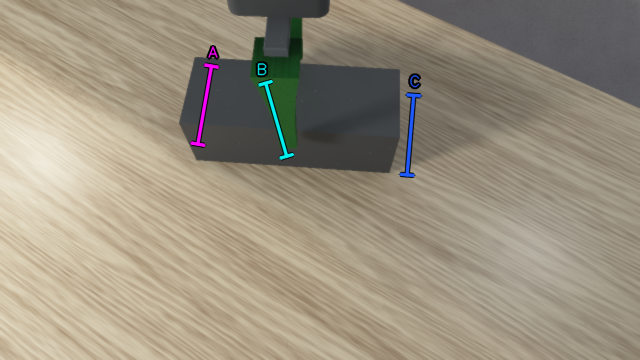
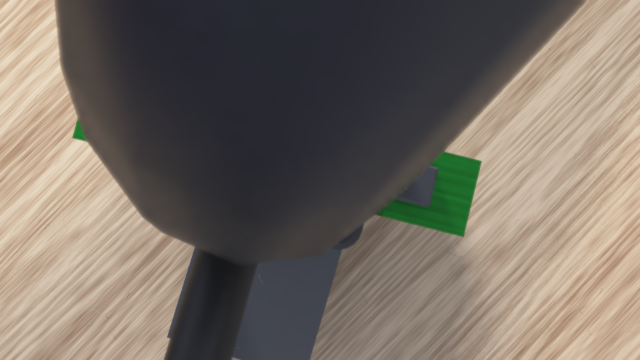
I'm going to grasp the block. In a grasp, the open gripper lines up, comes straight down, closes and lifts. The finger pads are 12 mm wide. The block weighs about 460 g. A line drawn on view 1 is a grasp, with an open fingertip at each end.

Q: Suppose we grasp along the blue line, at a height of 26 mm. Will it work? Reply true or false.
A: false
